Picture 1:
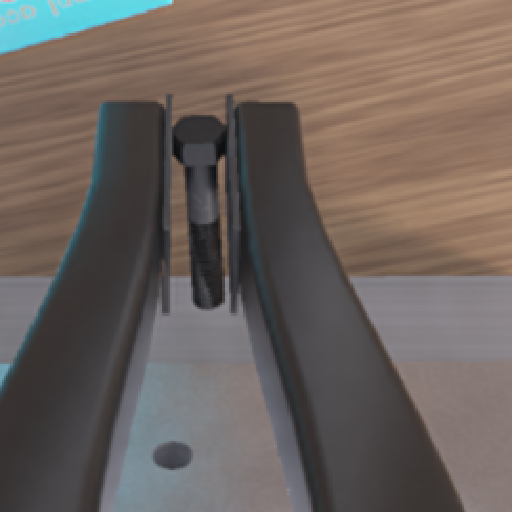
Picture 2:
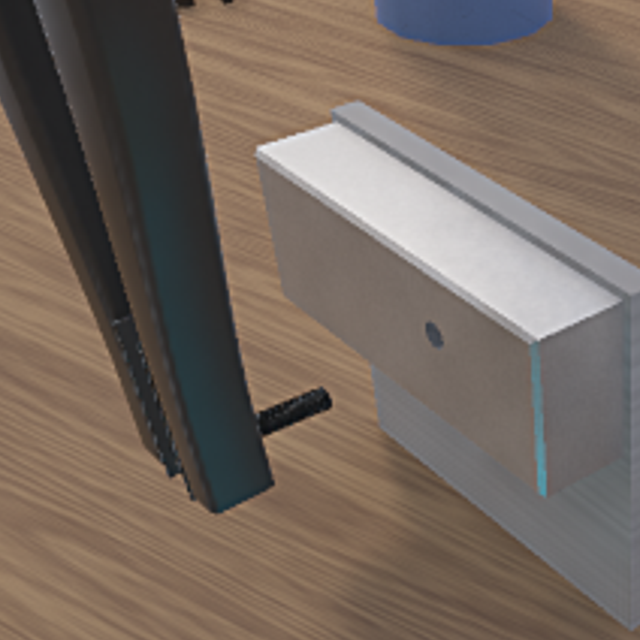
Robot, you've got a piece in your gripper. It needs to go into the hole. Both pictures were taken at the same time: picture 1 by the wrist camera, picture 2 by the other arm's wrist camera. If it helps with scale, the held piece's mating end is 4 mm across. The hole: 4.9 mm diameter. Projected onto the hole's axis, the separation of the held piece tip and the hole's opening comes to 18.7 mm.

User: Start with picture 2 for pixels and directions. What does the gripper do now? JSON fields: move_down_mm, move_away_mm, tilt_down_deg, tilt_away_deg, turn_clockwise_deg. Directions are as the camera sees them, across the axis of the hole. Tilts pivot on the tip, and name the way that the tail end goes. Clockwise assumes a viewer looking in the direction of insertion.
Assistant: {"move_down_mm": -2.2, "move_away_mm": -6.8, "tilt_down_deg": 1, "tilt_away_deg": 6, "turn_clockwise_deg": 0}
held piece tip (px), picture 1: (208, 300)
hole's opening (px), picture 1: (172, 455)
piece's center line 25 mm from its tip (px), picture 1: (198, 131)
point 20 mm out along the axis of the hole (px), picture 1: (174, 323)
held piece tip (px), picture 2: (325, 397)
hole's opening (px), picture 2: (434, 335)
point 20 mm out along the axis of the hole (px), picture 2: (327, 381)
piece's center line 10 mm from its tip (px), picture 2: (271, 420)
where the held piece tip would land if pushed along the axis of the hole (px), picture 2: (423, 354)
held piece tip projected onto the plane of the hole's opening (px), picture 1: (206, 421)
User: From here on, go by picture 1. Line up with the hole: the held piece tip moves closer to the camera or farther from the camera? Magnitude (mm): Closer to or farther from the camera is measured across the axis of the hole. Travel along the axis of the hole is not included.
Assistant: closer, 6 mm
